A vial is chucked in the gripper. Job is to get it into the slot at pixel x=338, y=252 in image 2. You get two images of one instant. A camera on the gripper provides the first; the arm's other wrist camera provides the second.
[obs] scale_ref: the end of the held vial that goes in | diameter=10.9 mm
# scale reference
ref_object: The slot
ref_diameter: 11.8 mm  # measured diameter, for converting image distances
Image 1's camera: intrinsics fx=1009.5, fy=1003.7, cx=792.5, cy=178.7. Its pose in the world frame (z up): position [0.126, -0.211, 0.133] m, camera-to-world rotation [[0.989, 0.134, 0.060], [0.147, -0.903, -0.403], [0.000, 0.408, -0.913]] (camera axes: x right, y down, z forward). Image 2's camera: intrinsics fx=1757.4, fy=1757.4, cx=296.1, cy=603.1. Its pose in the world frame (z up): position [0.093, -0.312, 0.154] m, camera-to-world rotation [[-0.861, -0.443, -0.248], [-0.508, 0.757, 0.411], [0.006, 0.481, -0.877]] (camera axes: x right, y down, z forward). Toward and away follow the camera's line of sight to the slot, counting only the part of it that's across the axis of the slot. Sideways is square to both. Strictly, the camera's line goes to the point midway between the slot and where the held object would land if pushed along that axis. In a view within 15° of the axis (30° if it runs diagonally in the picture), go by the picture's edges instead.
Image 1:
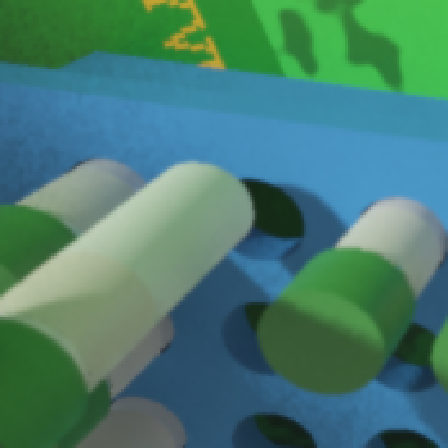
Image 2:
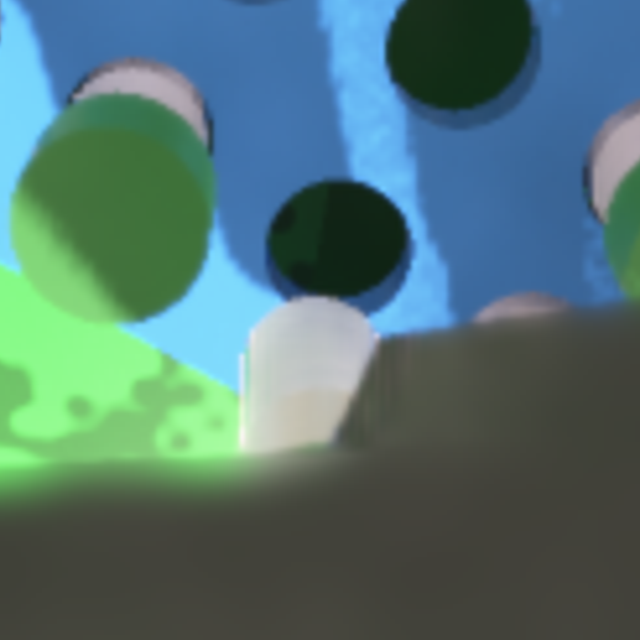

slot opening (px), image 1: (257, 220)
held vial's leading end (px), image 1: (209, 201)
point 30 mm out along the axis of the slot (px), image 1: (111, 354)
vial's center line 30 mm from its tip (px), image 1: (35, 354)
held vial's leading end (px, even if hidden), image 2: (313, 362)
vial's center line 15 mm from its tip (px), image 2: (319, 433)
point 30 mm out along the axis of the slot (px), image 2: (351, 395)
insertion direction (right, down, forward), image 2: [-0.01, -0.48, 0.88]
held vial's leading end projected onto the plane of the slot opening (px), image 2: (312, 326)
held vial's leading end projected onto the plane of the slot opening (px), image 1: (243, 173)
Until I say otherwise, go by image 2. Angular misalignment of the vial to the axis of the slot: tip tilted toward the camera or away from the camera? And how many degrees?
away, 2 deg
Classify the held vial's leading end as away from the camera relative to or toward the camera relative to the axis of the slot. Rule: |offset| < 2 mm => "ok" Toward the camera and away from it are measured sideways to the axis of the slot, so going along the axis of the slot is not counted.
away
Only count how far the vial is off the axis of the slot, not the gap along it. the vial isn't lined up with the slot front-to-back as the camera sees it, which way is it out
back, away from the camera
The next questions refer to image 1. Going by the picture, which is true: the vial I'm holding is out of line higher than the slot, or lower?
higher
